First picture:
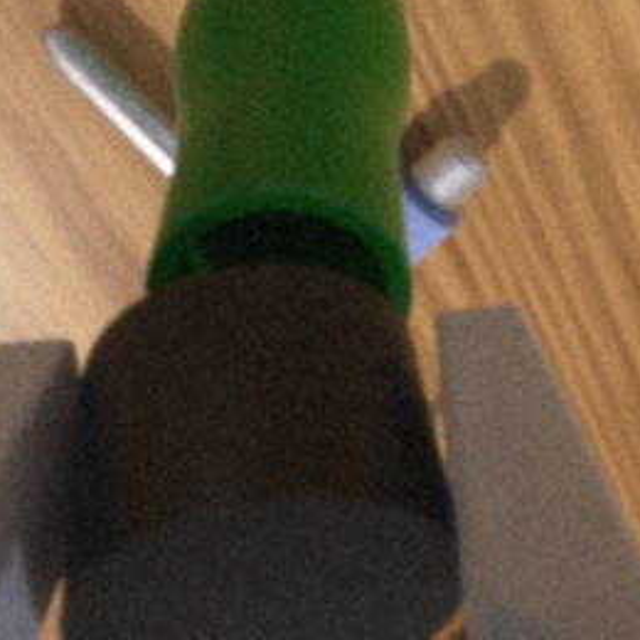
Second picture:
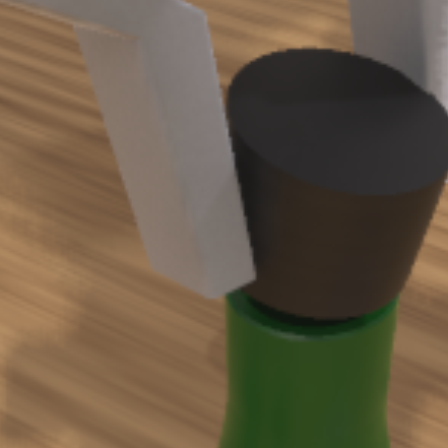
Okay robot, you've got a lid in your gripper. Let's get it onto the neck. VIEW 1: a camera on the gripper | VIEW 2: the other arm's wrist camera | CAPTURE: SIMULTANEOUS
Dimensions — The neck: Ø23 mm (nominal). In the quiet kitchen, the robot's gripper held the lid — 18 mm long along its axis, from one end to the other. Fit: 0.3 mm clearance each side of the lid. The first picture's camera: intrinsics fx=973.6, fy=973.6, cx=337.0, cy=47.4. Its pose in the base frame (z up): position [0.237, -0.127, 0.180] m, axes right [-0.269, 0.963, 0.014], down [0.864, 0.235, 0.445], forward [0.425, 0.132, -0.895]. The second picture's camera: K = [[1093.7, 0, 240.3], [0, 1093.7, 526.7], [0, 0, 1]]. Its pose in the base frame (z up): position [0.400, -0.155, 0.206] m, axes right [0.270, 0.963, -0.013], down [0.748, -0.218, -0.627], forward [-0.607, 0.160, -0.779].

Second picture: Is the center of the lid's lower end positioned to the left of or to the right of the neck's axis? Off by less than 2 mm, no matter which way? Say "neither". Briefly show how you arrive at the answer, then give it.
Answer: Leading end at [307, 244], neck at [312, 279]
Gap along the axis ≈ 7.2 mm
Pushed straight on, it lands at [305, 290]
Its miss has a component of 5.7 px to the left
Scale that way ≈ 7.75 px/mm
Offset = 5.7 / 7.75 = 0.7 mm
So: neither

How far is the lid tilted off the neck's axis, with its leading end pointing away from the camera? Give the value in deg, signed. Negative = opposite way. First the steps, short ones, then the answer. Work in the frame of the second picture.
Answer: If it were straight, the lid would be seen about 53° from end-on
It's seen about 51° from end-on
Its tail end leans 53 - 51 = 2° nearer to the camera, so its leading end points further from the camera
So: 2

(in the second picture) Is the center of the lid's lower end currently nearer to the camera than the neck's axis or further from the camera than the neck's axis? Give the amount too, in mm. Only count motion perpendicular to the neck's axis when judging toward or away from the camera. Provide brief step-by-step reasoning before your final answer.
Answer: The second picture: leading end at [307, 244], neck at [312, 279]
The first picture: leading end at [251, 376], neck at [279, 300]
Let g be the gap along the axis, d the offset away from the second picture's camera, and s the offset to the right in the second picture
s ≈ -0.7 mm
In the second picture it looks 4.2 mm out along the axis: 0.78 g + 0.62 d = 4.2
In the first picture it looks 5.9 mm out along the axis: 0.66 g - 0.65 d + 0.39 s = 5.9
Solving: g = 7.2 mm, d = -2.2 mm
So: Nearer, 2.2 mm

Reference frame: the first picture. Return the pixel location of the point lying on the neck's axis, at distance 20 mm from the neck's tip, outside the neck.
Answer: [267, 503]

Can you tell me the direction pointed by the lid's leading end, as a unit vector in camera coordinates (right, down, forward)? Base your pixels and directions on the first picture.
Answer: [-0.14, -0.57, 0.81]

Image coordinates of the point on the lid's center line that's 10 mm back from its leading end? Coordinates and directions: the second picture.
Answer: [326, 177]

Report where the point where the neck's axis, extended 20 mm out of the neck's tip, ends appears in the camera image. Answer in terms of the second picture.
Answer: [318, 140]

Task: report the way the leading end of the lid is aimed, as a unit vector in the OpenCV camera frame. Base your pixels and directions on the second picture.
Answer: [-0.17, 0.57, 0.81]

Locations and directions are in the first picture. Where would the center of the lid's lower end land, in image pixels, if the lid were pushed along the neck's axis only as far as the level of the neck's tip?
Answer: [257, 313]

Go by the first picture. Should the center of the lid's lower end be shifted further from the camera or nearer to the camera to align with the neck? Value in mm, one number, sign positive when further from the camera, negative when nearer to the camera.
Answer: -1.6

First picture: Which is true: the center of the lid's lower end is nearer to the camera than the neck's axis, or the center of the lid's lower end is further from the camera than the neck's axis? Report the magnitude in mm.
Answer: Further, 1.6 mm

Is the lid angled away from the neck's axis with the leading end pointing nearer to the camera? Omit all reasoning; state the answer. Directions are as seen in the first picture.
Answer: Yes
